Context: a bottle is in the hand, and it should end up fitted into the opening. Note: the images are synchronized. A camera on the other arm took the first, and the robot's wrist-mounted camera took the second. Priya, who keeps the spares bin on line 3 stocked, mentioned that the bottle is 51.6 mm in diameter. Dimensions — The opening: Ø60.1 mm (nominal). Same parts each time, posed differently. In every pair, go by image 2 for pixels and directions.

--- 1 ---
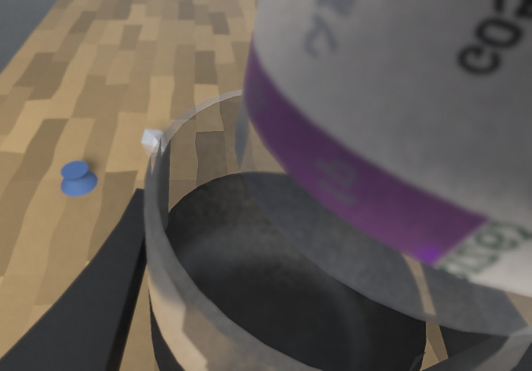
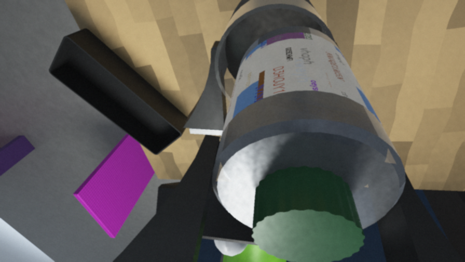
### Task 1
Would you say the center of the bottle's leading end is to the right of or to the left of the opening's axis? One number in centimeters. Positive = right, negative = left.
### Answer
0.74

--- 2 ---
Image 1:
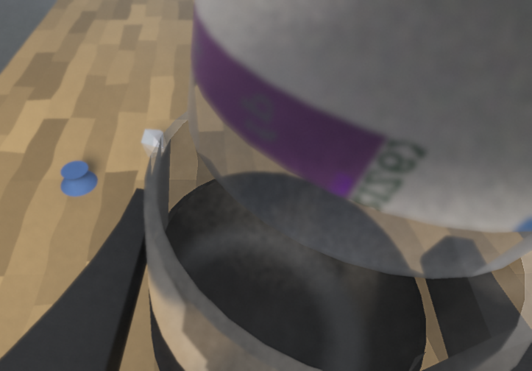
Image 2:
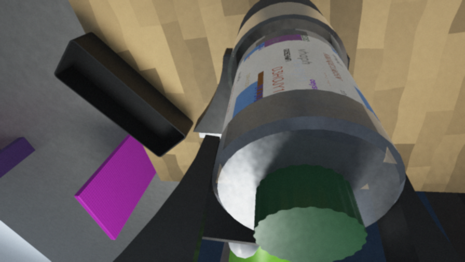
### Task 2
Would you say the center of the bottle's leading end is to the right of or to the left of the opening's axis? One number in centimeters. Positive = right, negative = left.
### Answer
0.04

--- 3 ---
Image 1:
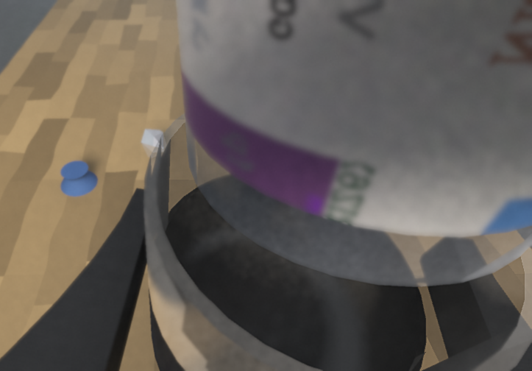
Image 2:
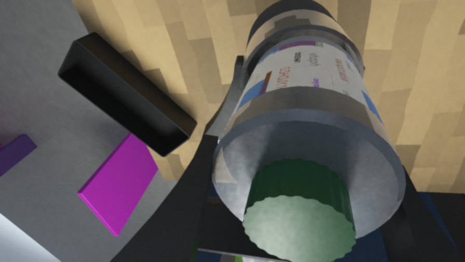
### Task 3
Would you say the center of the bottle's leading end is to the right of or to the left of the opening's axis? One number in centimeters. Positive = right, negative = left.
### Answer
0.12

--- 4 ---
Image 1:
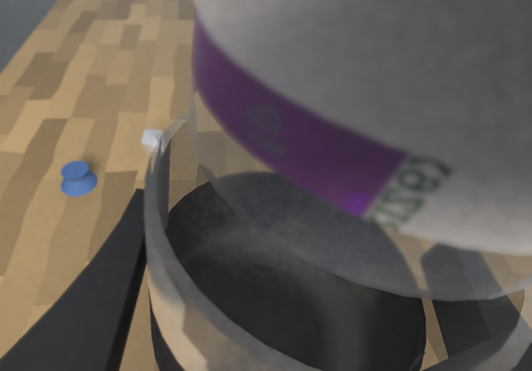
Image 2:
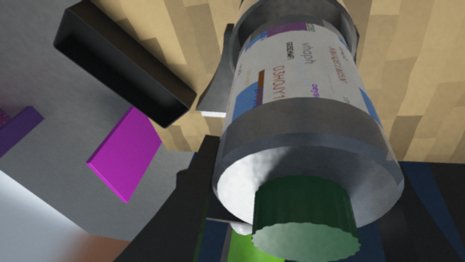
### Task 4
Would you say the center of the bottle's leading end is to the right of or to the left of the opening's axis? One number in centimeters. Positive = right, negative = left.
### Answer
0.02

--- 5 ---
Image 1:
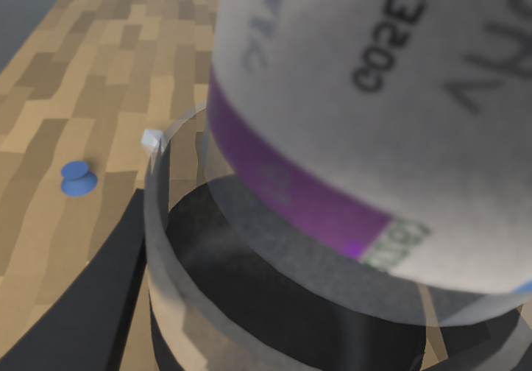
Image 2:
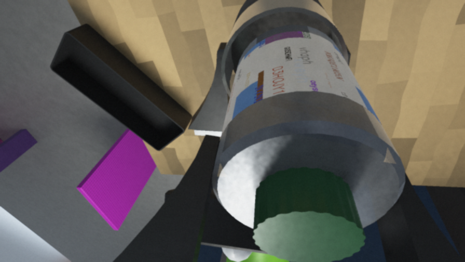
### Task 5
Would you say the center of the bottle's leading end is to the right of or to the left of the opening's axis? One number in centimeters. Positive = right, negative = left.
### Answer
0.27

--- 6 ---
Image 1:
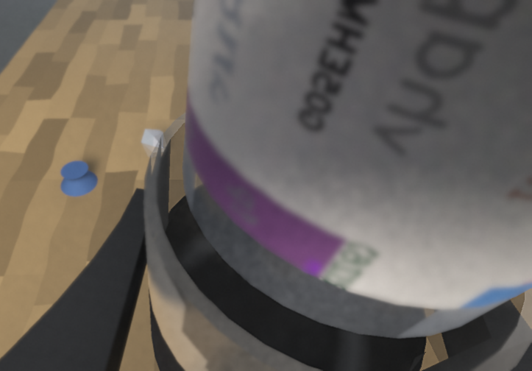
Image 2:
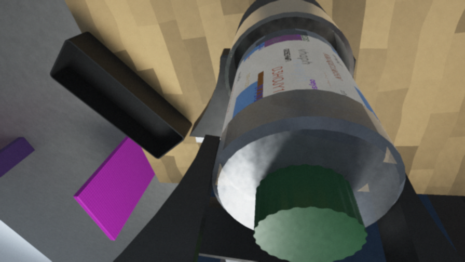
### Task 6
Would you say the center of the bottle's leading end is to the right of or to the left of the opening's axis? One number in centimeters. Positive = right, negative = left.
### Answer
0.00
